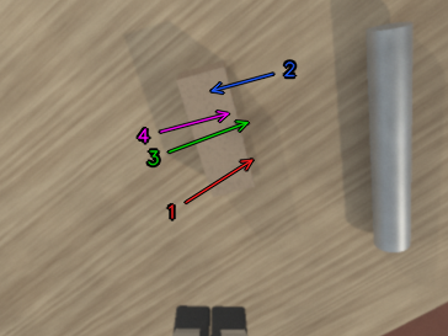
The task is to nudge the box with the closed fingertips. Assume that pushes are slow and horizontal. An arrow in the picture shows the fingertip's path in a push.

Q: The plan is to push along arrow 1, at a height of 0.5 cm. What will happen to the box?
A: It slides, and turns counterclockwise by about 35° (seen from above).
